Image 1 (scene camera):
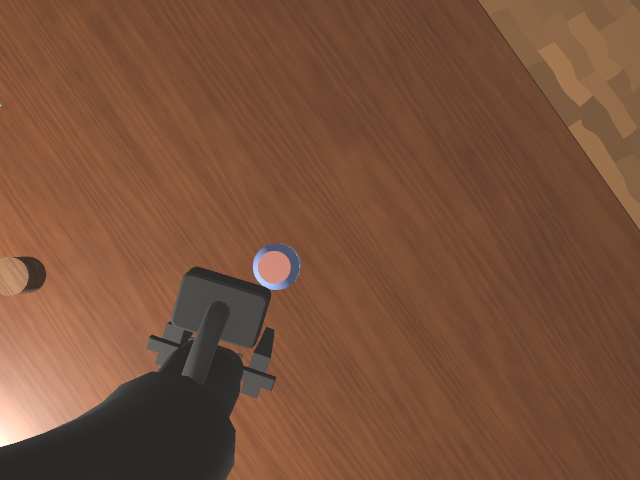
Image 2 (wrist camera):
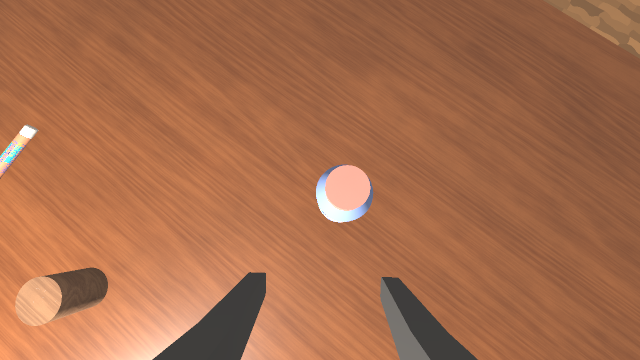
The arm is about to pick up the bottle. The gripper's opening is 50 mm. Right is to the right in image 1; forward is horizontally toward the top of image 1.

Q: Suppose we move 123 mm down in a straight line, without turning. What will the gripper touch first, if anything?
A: Nothing
